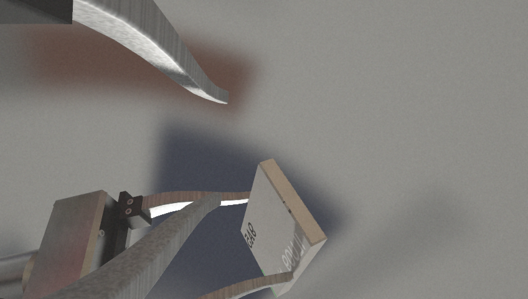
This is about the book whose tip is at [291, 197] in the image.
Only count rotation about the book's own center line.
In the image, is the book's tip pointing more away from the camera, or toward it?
toward

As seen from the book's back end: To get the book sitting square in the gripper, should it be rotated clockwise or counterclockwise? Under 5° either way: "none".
counterclockwise
